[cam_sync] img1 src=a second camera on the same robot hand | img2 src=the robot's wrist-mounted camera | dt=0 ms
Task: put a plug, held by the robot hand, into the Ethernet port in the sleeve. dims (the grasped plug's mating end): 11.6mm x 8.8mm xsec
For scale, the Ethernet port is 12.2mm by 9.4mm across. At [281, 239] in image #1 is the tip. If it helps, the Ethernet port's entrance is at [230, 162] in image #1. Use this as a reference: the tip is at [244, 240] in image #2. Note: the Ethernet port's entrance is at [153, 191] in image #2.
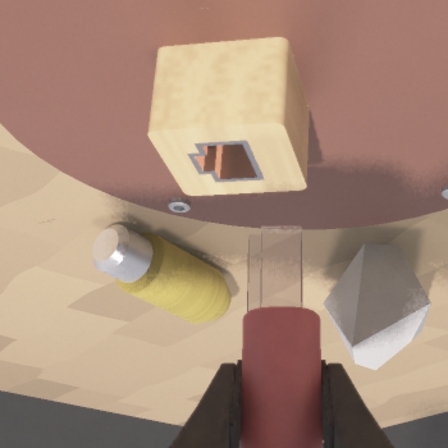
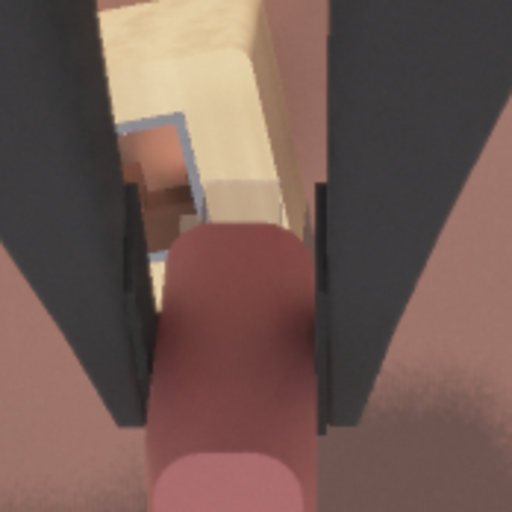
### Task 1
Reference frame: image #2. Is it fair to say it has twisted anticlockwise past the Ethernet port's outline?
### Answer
No
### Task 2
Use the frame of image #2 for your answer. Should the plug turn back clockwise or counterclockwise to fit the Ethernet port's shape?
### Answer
counterclockwise
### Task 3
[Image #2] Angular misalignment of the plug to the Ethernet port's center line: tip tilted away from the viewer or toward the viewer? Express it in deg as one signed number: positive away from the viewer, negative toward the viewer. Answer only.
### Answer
1
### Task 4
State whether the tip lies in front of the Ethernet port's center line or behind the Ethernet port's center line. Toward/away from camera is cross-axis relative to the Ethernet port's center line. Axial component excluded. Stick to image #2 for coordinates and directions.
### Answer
in front
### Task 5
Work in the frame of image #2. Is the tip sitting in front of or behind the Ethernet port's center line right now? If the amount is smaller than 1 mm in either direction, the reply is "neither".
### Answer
in front
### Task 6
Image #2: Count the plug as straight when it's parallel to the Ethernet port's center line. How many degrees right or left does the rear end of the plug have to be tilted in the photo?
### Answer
2° left.
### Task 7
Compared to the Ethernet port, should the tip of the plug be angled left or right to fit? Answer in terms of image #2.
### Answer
Right.
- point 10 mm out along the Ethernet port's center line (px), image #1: [226, 212]
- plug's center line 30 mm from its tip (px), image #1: [281, 416]
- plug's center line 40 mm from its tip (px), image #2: [233, 472]
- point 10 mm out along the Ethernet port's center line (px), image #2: [142, 236]
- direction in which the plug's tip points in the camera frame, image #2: [-0.02, -0.59, 0.81]
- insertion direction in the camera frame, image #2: [0.03, -0.59, 0.81]
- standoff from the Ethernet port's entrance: 16 mm
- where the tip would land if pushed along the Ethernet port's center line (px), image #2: [255, 167]
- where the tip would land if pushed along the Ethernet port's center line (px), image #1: [285, 157]
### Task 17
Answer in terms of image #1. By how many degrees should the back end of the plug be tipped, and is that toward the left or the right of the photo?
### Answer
3°, toward the left.
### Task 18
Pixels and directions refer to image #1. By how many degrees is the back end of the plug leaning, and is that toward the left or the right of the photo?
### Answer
3°, toward the right.
